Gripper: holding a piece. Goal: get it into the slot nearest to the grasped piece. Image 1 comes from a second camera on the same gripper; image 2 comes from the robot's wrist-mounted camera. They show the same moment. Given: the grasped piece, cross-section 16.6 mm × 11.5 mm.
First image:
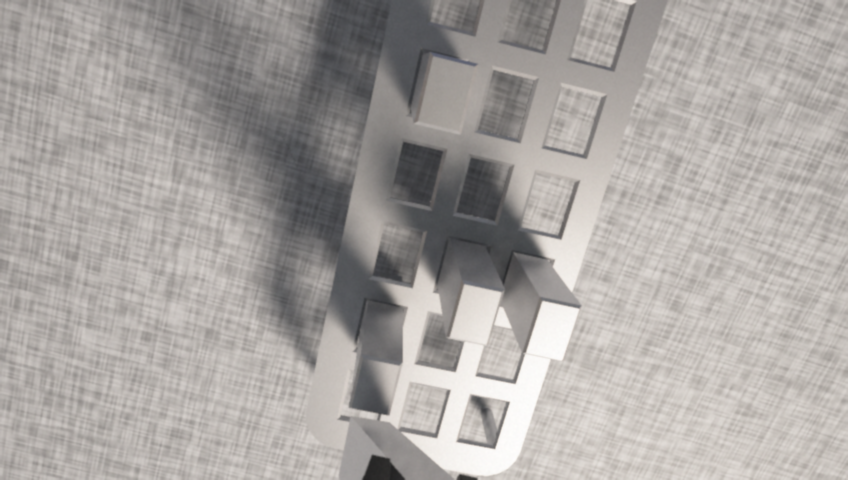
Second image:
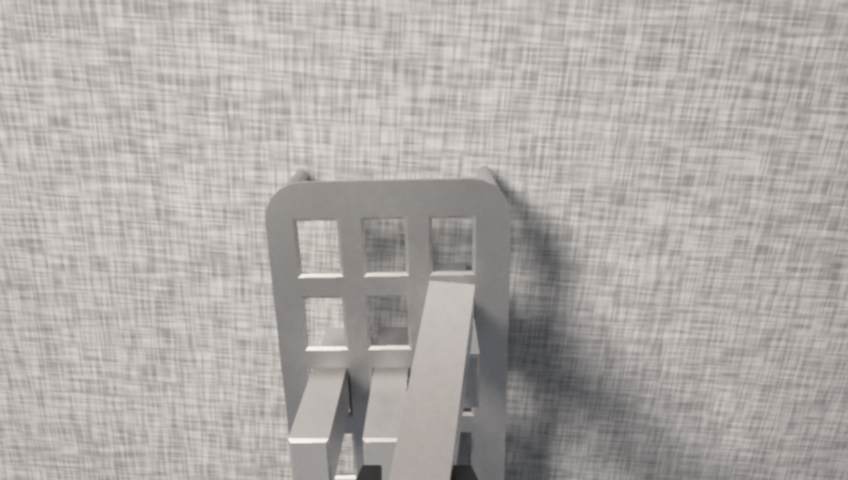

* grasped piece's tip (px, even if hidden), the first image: [363, 448]
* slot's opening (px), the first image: [363, 398]
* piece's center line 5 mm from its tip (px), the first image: [367, 452]
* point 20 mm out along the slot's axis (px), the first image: [359, 433]
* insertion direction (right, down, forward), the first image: [-0.02, -0.29, 0.96]
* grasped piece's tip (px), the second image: [452, 302]
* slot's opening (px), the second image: [452, 246]
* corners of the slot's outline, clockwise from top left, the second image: [432, 219], [472, 218], [472, 272], [432, 272]
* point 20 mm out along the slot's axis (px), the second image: [455, 269]
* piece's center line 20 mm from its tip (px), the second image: [442, 365]
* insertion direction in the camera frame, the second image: [0.02, -0.33, 0.94]
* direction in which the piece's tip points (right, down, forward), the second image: [0.16, -0.68, 0.72]
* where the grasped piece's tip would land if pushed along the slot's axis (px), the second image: [448, 258]
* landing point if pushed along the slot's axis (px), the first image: [369, 388]
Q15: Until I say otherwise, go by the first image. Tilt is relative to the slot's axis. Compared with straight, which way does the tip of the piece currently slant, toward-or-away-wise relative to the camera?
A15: Away from the camera
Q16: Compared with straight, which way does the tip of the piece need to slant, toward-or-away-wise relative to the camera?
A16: Toward the camera
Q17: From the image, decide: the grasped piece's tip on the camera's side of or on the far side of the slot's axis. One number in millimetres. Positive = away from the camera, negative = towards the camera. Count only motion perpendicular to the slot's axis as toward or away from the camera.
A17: -4.0
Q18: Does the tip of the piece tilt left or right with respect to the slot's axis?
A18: left
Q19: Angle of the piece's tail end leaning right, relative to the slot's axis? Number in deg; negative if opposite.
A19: 11.5
